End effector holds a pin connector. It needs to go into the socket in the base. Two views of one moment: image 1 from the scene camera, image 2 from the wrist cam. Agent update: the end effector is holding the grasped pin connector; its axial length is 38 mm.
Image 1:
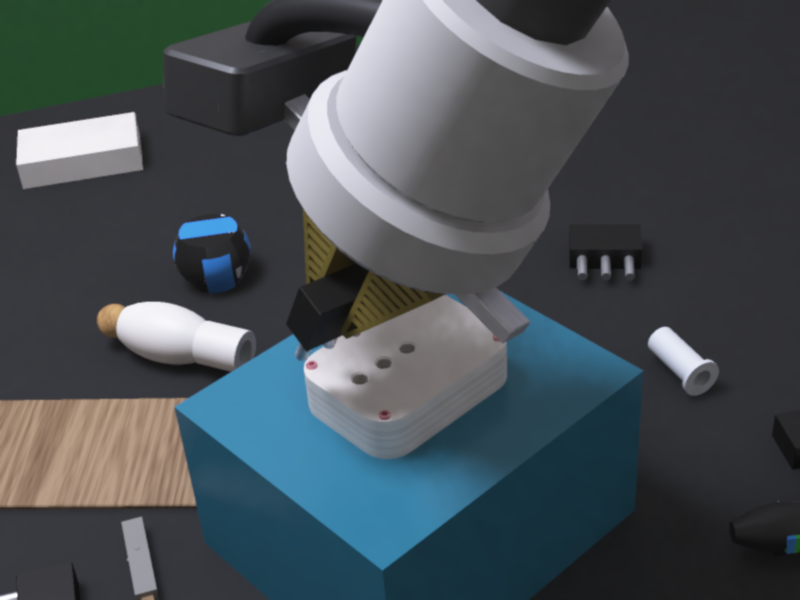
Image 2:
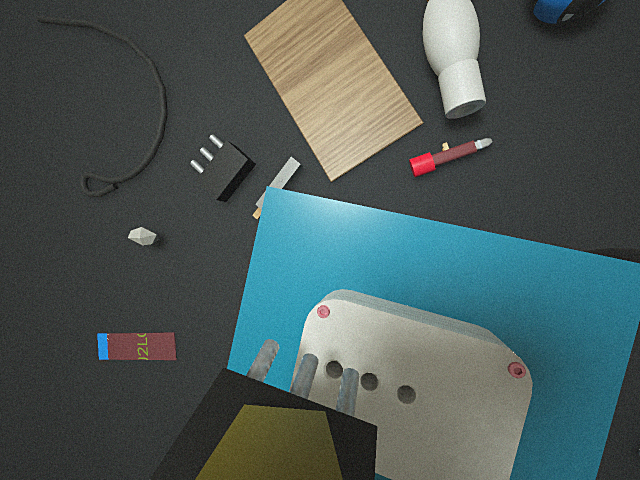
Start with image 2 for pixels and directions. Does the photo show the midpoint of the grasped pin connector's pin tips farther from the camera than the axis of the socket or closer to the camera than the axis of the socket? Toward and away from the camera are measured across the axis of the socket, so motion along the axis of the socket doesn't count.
closer

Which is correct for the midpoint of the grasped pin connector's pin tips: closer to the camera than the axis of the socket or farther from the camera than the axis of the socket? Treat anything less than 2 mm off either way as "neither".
closer

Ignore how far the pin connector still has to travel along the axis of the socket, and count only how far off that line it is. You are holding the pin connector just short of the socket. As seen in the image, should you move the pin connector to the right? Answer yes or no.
Yes

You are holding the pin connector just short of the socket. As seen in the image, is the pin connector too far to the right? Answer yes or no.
No

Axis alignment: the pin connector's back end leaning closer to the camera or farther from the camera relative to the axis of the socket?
farther

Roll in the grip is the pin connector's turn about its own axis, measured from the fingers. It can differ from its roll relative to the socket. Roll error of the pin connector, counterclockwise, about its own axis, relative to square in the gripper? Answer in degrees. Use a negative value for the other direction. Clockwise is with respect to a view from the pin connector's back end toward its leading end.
-7

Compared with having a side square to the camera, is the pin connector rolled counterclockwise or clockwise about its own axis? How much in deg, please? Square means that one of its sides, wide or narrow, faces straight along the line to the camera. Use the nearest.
counterclockwise, 2°

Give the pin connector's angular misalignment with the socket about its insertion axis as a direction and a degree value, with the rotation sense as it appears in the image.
clockwise 5 deg

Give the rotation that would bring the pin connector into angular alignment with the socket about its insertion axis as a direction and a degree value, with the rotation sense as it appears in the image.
anticlockwise 5 deg

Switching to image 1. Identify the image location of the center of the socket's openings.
(383,362)

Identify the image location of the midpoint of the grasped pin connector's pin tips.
(328,343)

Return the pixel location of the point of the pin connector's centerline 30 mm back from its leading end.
(348,295)

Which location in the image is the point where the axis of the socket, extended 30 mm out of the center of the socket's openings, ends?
(377,299)

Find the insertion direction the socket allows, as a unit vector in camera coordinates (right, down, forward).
[0.06, 0.79, 0.61]

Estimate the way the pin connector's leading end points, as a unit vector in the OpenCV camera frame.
[-0.27, 0.58, 0.77]

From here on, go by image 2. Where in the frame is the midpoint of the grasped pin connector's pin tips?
(310,359)

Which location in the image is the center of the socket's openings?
(369,382)

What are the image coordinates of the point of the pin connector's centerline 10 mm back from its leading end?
(300,391)

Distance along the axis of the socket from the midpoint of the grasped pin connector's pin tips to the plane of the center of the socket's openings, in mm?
15 mm

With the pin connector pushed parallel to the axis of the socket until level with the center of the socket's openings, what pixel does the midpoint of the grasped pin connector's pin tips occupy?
(322,340)

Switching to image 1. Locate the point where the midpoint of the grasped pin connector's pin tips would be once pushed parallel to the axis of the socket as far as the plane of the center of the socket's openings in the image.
(332,375)
